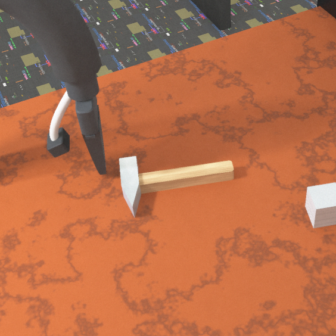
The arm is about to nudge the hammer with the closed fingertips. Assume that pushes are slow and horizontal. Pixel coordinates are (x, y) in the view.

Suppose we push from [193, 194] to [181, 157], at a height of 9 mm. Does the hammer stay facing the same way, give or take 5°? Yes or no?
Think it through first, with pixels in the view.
In the view, it goes mostly up.
The center of mass is at [135, 181].
The push's line passes right of the center of mass.
Pushing up, right of the center of mass, turns it counterclockwise.
Answer: No
